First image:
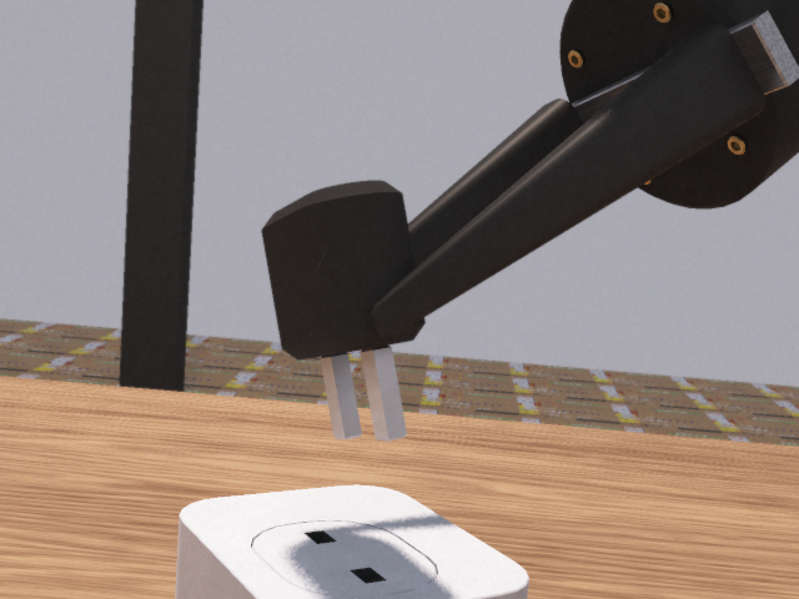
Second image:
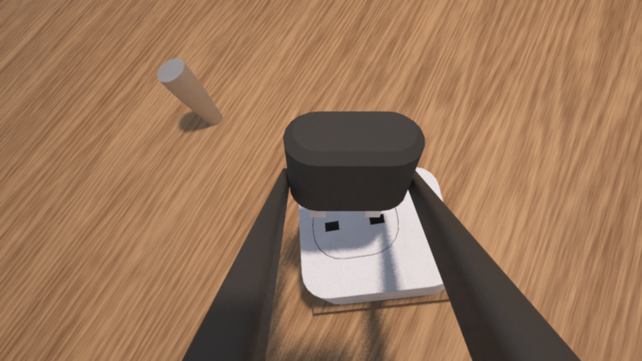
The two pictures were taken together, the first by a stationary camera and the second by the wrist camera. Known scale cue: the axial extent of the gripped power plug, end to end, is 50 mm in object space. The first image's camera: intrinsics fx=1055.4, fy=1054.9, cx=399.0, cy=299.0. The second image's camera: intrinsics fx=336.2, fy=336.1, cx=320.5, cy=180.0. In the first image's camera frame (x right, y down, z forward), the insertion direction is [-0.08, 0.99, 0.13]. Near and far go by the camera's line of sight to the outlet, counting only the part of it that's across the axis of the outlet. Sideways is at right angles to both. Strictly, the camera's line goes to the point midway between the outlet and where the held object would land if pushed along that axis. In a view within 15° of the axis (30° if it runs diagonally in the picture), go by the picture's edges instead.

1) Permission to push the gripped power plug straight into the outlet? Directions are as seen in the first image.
Not yet. Tilt the gripped power plug's tail end 14.1° right and 9.7° towards the camera, pivoting on its lower end. Roll it 3.3° counterclockwise, as seen from its tail end. Move the gripped power plug 4 mm left and 2 mm towards the camera. Then guide it straight in.
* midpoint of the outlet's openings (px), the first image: (343, 555)
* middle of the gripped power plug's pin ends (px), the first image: (368, 438)
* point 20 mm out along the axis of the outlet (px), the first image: (349, 461)
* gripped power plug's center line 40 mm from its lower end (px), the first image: (335, 246)
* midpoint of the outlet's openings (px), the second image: (354, 222)
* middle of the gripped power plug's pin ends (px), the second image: (344, 213)
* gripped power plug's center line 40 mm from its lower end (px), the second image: (352, 152)
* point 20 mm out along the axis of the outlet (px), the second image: (346, 208)
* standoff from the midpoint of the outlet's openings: 25 mm
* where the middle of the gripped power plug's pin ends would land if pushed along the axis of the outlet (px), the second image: (354, 230)
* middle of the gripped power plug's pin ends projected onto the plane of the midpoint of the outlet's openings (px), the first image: (360, 553)

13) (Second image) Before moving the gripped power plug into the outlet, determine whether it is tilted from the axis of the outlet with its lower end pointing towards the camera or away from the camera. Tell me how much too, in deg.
towards, 2.0°

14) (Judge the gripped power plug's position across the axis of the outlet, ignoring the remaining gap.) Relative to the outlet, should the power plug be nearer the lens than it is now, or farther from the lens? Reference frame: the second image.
Farther

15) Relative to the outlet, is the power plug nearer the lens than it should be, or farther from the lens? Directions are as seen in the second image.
Nearer
